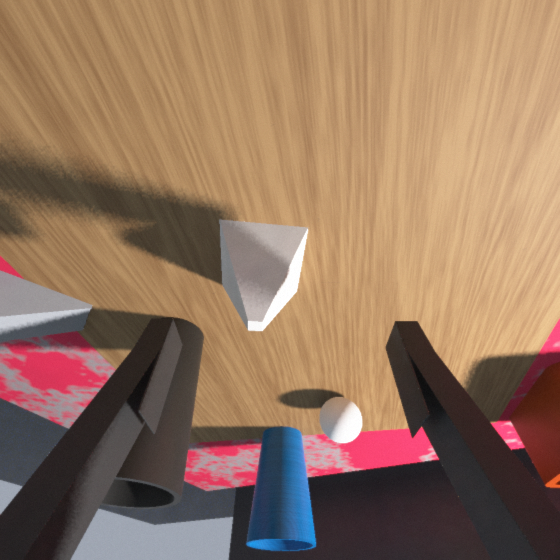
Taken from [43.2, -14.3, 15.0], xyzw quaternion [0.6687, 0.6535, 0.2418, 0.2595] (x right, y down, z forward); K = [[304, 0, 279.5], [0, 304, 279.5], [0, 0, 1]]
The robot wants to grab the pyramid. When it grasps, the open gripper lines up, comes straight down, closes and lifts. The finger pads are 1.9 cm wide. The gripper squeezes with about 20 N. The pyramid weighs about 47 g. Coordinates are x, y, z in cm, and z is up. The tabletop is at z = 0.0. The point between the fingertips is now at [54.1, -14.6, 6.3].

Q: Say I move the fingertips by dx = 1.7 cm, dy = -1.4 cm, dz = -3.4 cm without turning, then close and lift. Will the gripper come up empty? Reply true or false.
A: false

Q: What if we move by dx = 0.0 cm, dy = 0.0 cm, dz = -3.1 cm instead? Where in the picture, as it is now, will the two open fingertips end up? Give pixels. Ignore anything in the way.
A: [193, 286] and [374, 287]

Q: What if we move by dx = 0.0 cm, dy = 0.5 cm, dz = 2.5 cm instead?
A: [173, 382] and [418, 386]

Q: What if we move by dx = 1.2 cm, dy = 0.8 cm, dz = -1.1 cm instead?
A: [206, 330] and [396, 332]

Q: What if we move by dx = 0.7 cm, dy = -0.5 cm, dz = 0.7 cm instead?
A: [166, 354] and [378, 356]

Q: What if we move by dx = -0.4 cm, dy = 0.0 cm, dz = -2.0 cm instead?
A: [186, 295] and [381, 297]

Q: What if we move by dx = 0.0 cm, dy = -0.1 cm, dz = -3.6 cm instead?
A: [194, 279] and [370, 281]

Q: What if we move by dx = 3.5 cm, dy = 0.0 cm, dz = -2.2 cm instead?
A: [203, 339] and [367, 341]

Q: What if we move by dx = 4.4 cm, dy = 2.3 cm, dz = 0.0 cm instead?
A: [240, 382] and [416, 385]
